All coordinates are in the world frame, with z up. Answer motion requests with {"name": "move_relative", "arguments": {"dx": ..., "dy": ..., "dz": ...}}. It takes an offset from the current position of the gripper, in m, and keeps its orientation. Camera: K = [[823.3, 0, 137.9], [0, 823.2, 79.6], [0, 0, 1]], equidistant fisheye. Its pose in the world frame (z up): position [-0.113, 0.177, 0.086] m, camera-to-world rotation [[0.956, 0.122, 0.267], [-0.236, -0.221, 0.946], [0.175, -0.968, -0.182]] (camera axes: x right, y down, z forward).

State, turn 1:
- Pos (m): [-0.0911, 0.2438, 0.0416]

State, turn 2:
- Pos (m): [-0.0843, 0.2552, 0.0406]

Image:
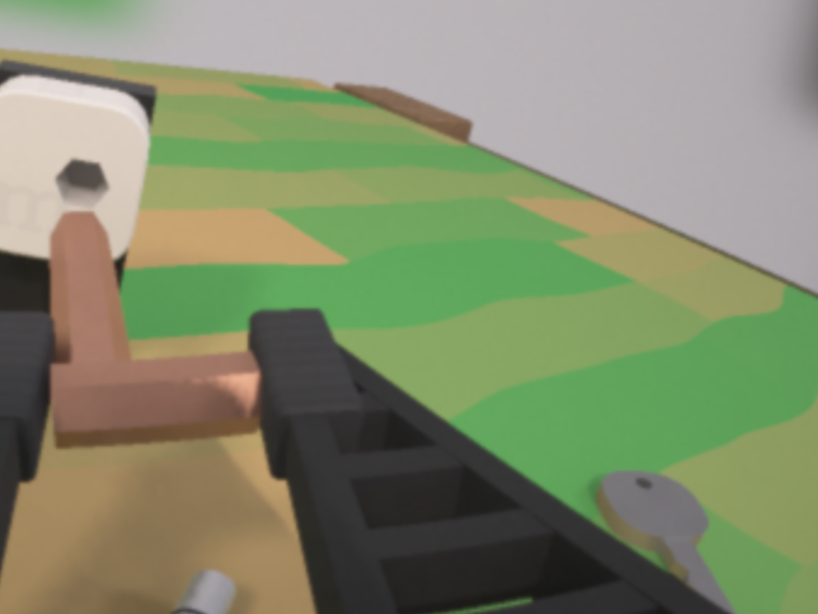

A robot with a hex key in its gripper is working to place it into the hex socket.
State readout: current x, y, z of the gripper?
[-0.0843, 0.2552, 0.0406]
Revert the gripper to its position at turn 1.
{"name": "move_relative", "arguments": {"dx": -0.0068, "dy": -0.0114, "dz": 0.0010}}
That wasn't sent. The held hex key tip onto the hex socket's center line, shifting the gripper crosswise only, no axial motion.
{"name": "move_relative", "arguments": {"dx": -0.0010, "dy": 0.0003, "dz": 0.0043}}
